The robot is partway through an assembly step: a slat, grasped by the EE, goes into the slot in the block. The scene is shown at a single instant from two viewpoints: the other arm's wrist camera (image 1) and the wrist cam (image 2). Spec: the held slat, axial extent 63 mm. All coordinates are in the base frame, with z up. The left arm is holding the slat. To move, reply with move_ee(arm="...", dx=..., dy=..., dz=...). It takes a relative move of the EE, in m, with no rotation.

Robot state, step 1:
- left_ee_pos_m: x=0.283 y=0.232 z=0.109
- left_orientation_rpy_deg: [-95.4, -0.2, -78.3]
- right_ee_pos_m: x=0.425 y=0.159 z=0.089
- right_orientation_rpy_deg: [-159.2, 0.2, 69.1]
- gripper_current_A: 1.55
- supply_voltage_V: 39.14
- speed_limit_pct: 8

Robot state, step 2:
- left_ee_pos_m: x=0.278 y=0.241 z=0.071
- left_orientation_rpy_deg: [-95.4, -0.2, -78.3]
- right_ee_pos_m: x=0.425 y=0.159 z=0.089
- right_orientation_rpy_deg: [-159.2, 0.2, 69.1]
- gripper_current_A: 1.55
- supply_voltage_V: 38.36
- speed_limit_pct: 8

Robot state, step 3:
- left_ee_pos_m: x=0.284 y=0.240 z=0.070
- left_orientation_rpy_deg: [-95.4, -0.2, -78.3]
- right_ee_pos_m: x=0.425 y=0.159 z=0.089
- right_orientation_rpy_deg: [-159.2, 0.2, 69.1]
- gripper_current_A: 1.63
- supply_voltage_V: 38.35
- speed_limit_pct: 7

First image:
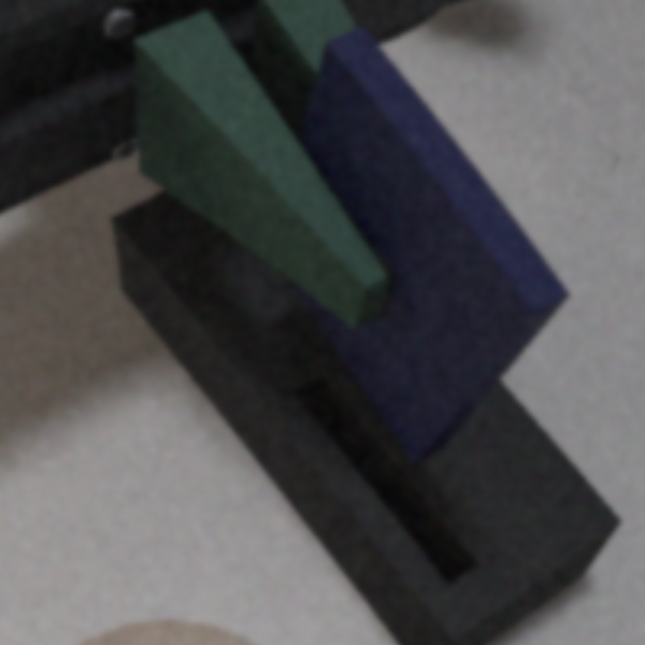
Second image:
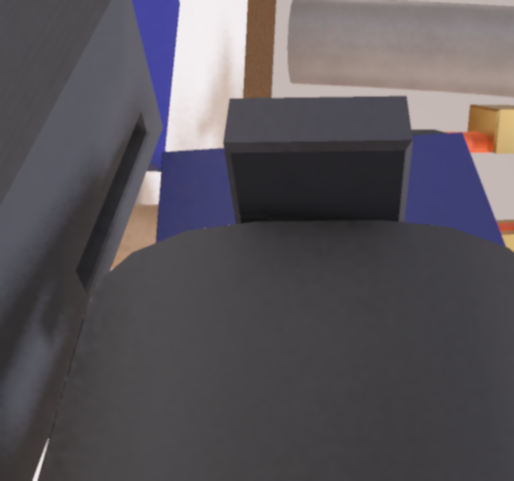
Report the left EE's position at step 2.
x=0.278 y=0.241 z=0.071
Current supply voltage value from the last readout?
38.35 V
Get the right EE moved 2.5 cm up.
move_ee(arm="right", dx=0.000, dy=0.000, dz=0.025)
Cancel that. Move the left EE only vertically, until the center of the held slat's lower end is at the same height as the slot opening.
move_ee(arm="left", dx=0.000, dy=0.000, dz=-0.014)
